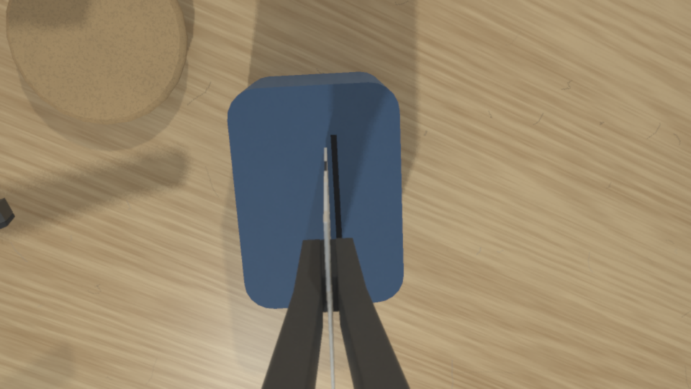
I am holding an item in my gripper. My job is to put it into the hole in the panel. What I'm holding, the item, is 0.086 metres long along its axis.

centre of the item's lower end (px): (328, 214)
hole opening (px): (337, 203)
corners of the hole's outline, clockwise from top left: (330, 134), (336, 134), (343, 268), (338, 268)
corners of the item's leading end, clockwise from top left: (324, 151), (326, 151), (332, 273), (329, 274)
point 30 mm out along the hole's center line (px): (339, 228)
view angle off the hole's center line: 17°
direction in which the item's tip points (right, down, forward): [-0.03, -0.29, 0.96]
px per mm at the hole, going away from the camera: 2.4
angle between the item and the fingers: 7°
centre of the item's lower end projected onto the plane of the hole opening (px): (328, 213)
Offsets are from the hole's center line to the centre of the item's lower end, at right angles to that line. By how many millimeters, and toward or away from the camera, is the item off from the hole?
3.7 mm away from the camera.
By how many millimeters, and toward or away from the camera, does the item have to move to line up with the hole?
3.7 mm toward the camera.
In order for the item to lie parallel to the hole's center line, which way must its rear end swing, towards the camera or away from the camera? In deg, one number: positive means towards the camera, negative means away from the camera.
1
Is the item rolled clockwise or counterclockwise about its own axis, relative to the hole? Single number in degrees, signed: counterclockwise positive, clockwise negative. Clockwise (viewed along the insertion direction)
-1
